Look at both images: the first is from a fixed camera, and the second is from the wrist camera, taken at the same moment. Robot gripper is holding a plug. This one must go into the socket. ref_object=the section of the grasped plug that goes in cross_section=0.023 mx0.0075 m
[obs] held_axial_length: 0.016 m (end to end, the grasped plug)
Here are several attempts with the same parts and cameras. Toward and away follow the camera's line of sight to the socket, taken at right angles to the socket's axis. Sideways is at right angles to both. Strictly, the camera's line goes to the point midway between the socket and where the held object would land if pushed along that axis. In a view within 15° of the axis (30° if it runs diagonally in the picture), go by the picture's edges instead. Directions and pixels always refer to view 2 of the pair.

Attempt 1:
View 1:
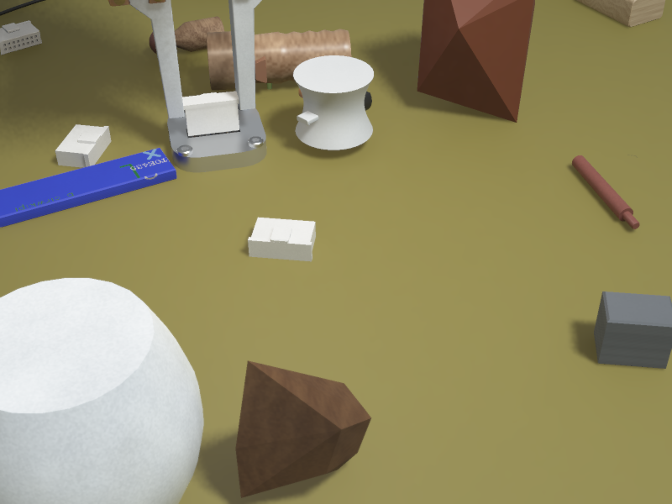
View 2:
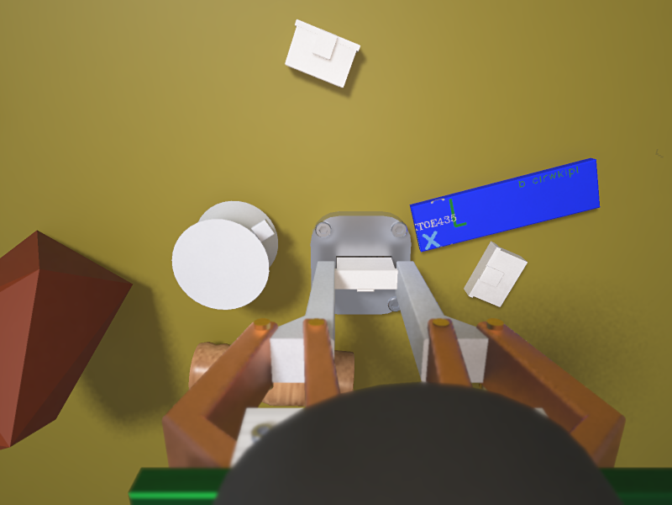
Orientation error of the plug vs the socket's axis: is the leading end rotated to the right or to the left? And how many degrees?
0°

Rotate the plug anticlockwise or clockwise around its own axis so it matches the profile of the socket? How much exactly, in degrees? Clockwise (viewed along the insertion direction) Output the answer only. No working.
0°

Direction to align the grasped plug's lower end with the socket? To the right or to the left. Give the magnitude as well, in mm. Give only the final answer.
0.0 mm

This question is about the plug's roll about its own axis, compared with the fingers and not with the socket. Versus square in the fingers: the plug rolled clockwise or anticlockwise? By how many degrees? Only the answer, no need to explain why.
0°

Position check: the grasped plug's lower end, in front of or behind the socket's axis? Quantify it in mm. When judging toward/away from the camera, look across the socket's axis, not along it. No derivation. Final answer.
0.0 mm
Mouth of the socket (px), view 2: [363, 265]

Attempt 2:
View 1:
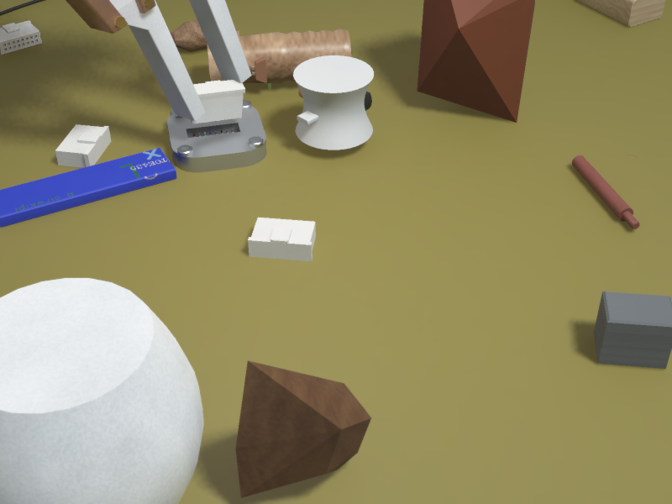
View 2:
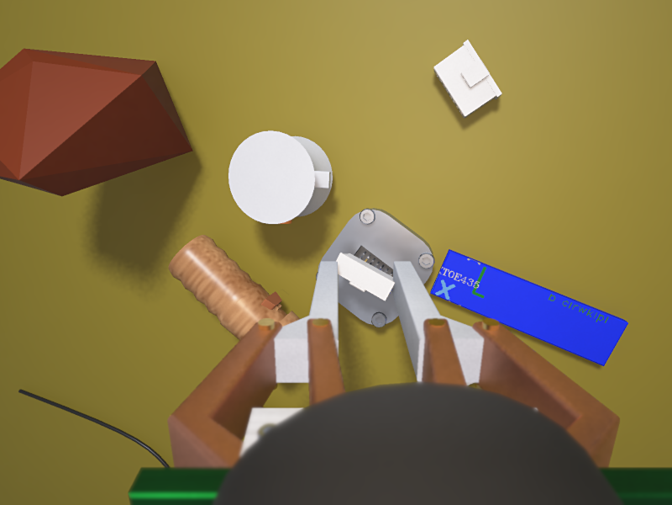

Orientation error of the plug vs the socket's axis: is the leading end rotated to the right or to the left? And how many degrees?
Right, 1°

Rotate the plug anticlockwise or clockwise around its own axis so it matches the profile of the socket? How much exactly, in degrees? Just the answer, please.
Clockwise, 10°

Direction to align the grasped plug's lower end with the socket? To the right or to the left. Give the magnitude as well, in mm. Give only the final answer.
Right, 2.6 mm

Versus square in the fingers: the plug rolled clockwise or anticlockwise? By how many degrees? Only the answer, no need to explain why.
Clockwise, 28°

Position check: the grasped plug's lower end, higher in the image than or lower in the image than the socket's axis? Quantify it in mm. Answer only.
Lower, 1.2 mm
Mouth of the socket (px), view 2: [377, 268]

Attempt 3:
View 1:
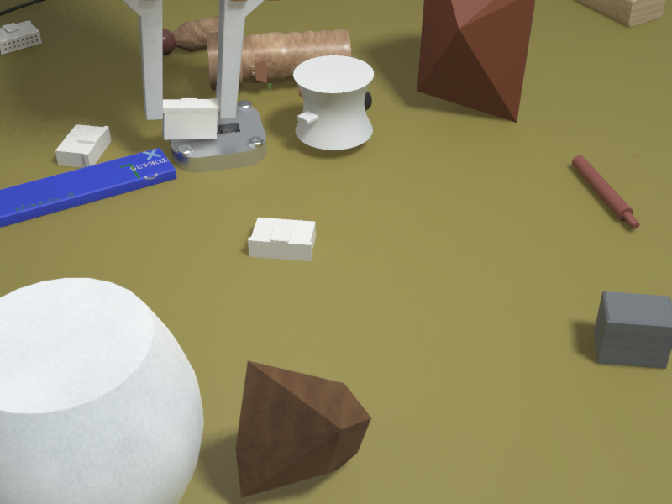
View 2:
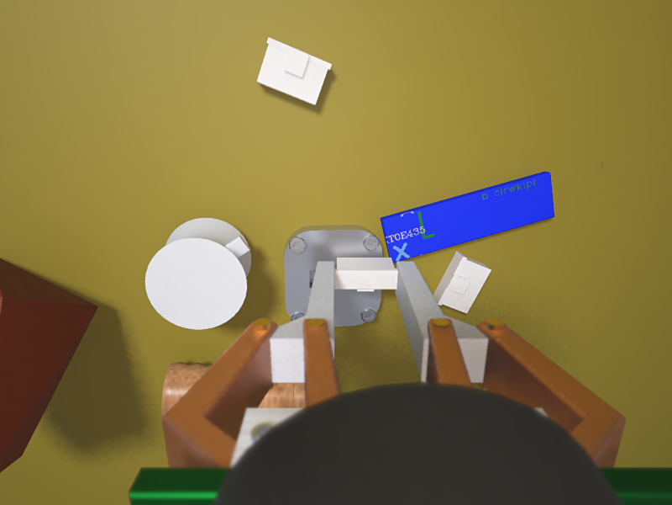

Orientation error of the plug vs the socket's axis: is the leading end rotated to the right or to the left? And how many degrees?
Right, 6°

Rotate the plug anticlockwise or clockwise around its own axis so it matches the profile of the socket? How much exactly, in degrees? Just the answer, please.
Clockwise, 1°

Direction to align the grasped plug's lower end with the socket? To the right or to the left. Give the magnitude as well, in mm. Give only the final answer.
Left, 12.6 mm

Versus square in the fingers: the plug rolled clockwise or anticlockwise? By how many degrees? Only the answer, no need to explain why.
0°

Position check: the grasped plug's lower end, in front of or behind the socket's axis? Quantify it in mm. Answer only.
In front, 1.8 mm
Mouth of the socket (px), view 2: [337, 278]

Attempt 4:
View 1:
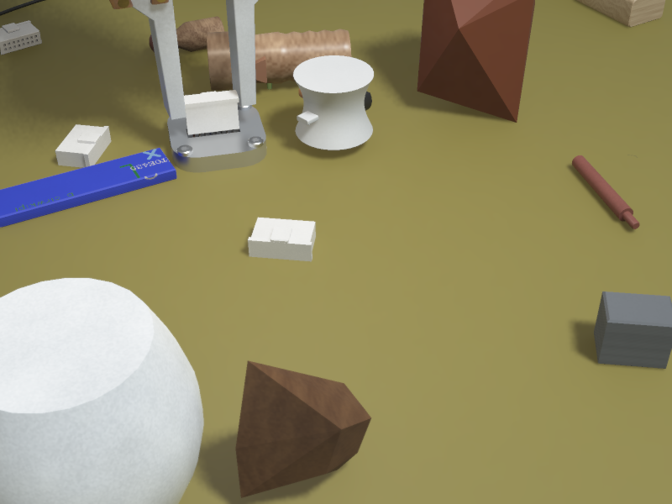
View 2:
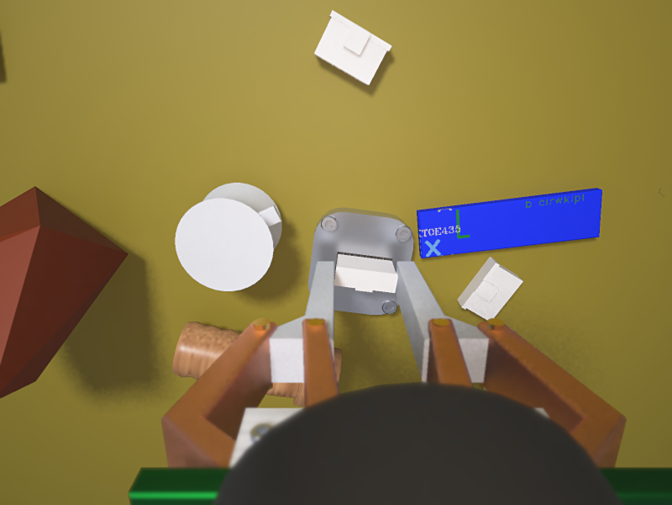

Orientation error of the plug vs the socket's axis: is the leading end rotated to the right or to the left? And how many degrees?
0°

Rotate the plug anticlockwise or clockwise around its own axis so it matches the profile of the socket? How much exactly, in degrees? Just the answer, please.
0°

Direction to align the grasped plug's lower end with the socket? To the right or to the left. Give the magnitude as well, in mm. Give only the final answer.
Right, 0.1 mm

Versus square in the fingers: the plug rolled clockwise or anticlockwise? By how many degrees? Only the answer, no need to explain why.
Clockwise, 8°

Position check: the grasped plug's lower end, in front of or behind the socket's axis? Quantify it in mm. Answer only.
Behind, 0.3 mm
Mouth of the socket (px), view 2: [363, 264]

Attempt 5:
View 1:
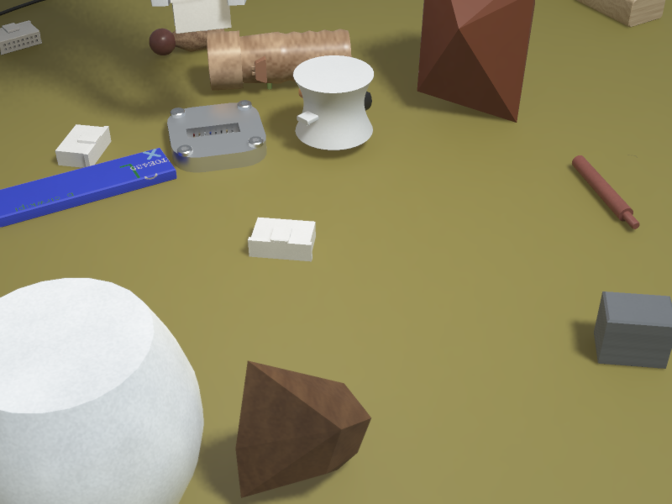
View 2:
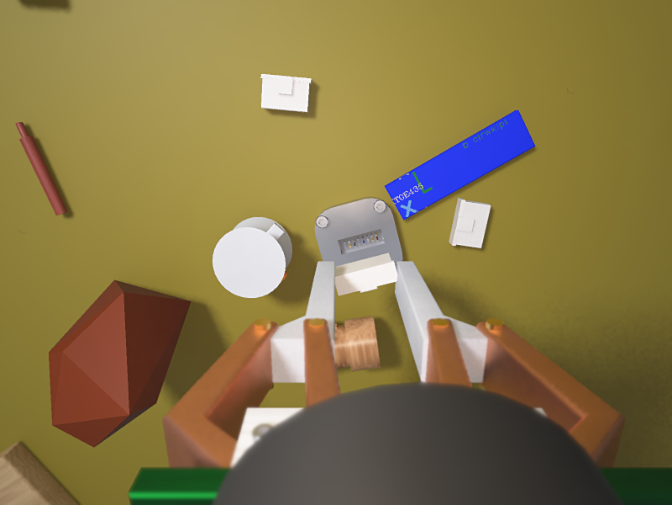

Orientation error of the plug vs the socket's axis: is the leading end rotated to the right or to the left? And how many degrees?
0°

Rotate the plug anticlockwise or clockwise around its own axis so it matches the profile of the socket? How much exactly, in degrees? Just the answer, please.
0°

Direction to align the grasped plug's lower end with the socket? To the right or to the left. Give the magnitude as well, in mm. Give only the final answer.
0.0 mm

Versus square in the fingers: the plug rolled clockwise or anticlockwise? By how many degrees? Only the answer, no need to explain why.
Anticlockwise, 15°

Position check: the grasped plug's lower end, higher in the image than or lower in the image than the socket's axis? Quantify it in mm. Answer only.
Higher, 0.3 mm
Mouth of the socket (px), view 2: [361, 241]

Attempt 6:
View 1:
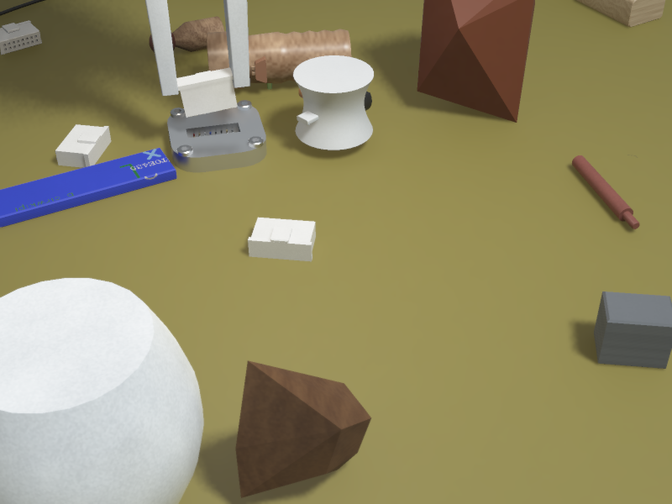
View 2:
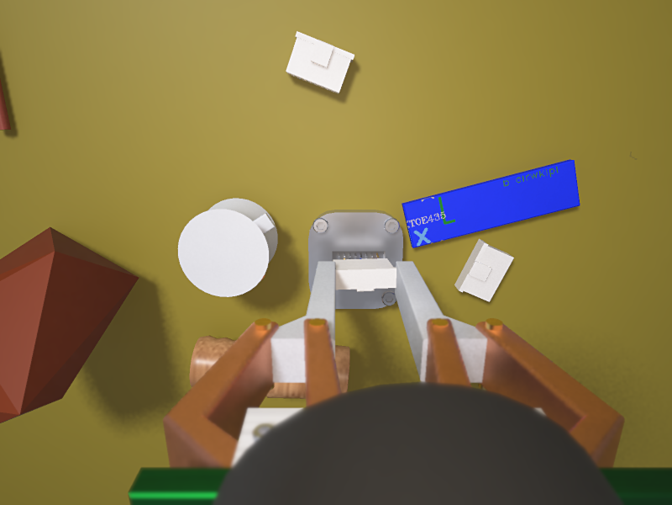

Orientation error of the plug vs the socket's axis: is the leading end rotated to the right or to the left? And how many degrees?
Left, 6°

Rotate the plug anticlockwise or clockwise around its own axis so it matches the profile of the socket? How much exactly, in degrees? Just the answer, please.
0°

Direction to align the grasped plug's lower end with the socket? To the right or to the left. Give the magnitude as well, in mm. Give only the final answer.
0.0 mm

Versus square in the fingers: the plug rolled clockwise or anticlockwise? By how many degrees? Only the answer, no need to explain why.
0°

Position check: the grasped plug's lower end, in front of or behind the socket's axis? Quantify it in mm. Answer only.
0.0 mm
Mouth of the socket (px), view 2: [358, 260]
